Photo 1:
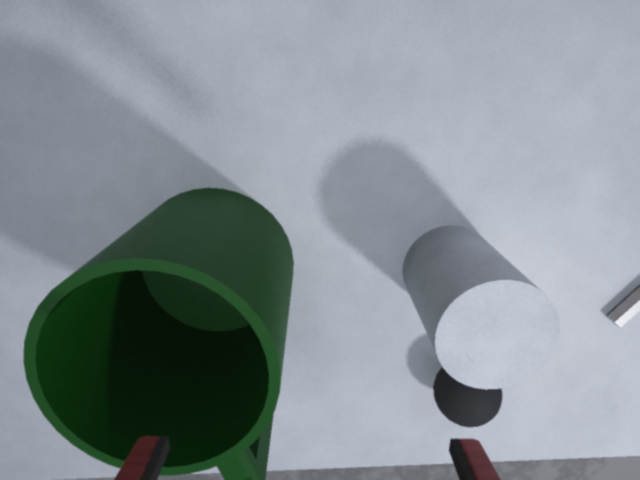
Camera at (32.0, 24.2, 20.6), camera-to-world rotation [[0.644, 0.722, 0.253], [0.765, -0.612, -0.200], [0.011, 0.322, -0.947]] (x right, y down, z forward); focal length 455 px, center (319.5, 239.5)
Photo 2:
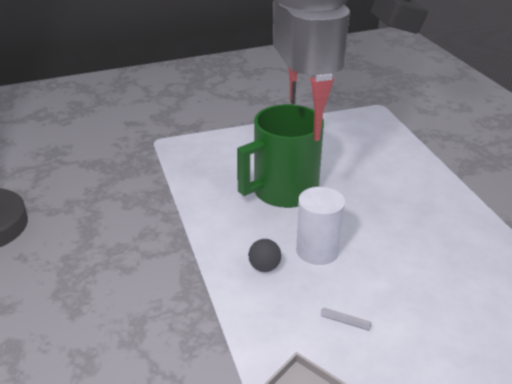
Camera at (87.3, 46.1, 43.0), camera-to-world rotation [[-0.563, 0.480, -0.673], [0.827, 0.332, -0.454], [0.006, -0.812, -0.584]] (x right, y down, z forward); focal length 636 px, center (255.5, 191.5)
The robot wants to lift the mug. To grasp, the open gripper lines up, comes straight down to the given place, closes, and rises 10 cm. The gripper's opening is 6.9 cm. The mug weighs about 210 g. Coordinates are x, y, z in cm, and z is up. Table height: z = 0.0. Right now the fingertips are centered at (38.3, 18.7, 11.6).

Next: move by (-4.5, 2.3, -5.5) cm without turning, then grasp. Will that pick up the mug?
No

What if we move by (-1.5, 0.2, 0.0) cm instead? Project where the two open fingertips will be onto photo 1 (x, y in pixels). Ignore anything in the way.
(127, 398) and (418, 401)
